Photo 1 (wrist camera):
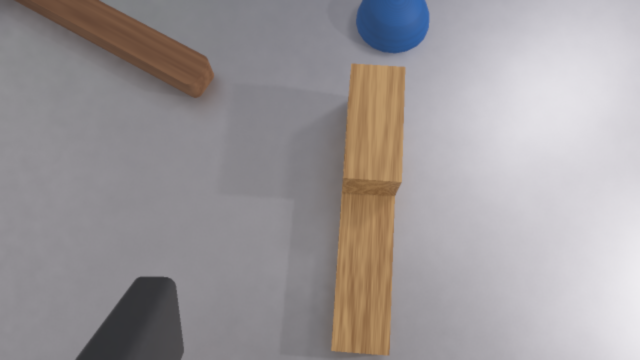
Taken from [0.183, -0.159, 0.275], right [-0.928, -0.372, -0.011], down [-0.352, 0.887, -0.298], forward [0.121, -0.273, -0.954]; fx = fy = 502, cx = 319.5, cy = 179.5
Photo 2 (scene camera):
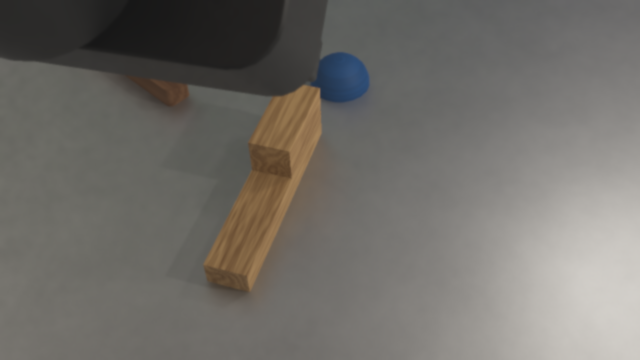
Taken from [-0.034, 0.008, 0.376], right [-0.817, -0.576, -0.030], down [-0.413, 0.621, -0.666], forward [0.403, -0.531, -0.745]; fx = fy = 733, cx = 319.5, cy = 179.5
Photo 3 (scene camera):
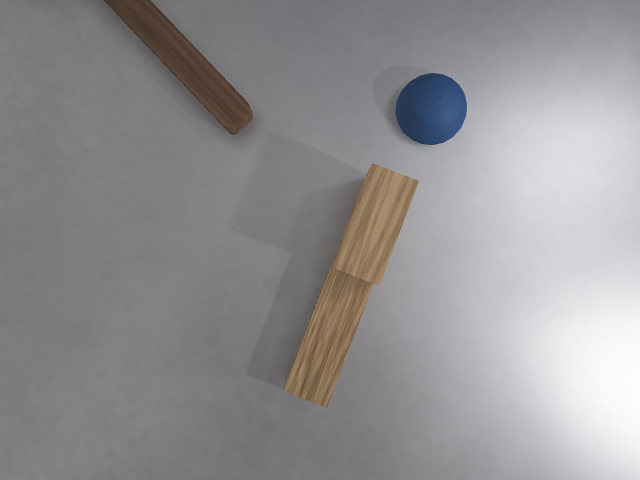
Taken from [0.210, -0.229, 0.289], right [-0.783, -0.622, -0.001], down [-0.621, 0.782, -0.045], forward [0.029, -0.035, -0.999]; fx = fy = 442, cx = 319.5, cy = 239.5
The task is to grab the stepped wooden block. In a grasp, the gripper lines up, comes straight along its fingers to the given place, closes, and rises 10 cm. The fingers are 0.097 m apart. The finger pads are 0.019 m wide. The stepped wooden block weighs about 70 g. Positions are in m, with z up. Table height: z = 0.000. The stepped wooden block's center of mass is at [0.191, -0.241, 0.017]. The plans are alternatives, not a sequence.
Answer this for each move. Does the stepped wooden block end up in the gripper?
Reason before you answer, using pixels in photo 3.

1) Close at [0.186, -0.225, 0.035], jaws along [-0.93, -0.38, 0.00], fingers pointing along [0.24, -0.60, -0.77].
Open fingertips: [266, 268] and [429, 316]
Their height above the table: 0.035 m
Way in: clear.
Between the pads: nothing. They close 0.002 m to the side of it.
Answer: No.

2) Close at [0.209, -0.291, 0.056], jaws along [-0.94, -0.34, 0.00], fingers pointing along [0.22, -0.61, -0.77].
Open fingertips: [308, 142] and [481, 200]
Their height above the table: 0.056 m
Way in: clear.
Between the pads: nothing. They close 0.009 m short of it.
Answer: No.
